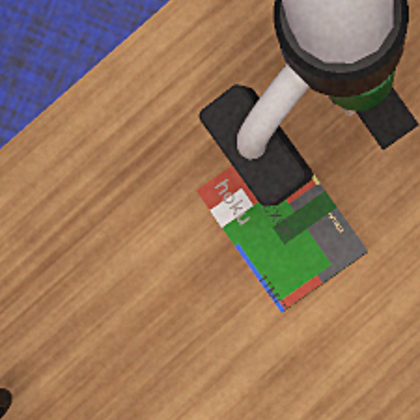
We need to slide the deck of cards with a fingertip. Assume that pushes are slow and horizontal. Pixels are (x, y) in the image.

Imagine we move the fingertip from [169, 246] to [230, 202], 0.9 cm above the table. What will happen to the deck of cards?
It slides, and turns clockwise by about 10° (seen from above).
